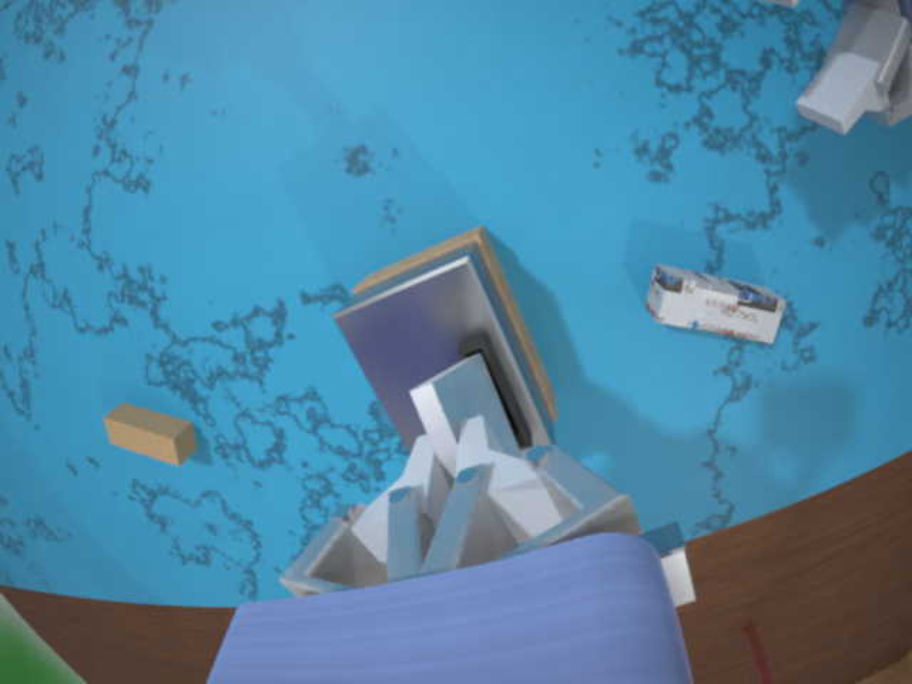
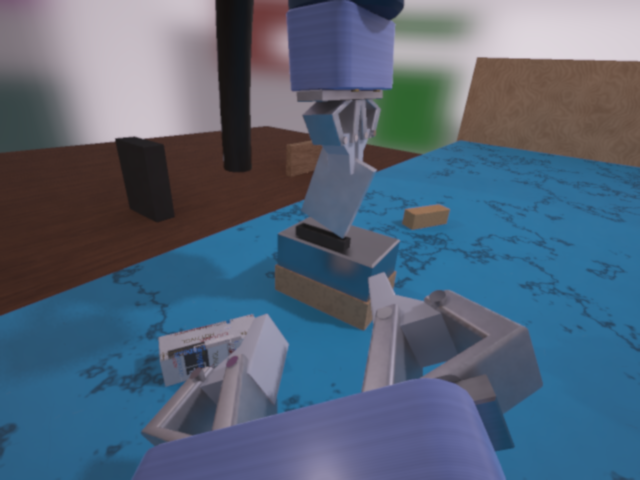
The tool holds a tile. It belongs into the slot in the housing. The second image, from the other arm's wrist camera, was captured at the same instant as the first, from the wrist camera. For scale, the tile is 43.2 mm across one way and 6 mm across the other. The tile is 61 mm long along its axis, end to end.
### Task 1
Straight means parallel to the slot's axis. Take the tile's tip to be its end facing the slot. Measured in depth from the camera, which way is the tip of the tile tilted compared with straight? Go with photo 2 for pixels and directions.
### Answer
Away from the camera
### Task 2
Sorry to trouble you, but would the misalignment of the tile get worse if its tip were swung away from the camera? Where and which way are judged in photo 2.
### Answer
Yes
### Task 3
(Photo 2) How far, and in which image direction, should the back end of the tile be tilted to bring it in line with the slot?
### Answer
15° to the left
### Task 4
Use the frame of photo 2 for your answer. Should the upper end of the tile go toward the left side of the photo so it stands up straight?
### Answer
Yes
